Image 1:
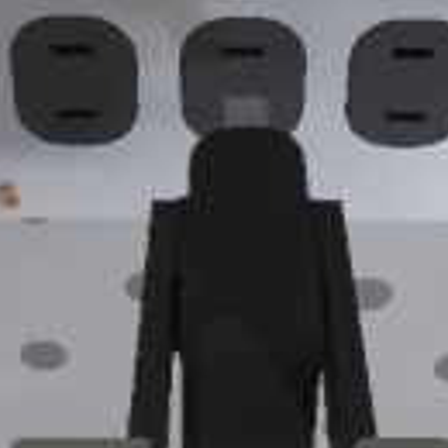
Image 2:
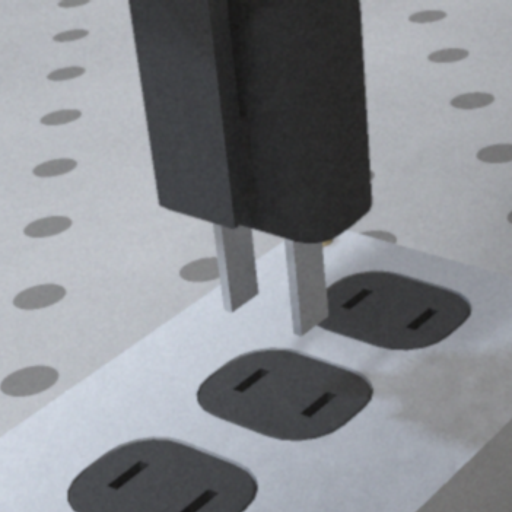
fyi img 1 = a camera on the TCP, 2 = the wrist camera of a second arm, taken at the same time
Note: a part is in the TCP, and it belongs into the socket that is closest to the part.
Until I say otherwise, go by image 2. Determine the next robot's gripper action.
It's lined up and straight, so slide it straight in.
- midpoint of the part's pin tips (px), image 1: (243, 134)
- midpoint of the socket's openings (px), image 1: (242, 84)
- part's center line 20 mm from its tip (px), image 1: (246, 224)
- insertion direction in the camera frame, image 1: [-0.01, -0.46, 0.89]
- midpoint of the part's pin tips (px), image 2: (276, 315)
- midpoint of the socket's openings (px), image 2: (284, 392)
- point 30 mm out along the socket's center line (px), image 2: (264, 211)
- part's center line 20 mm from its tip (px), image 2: (262, 189)
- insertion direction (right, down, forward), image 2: [0.06, 0.81, 0.58]
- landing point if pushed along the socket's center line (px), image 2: (284, 392)
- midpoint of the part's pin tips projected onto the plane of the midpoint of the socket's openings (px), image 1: (242, 84)
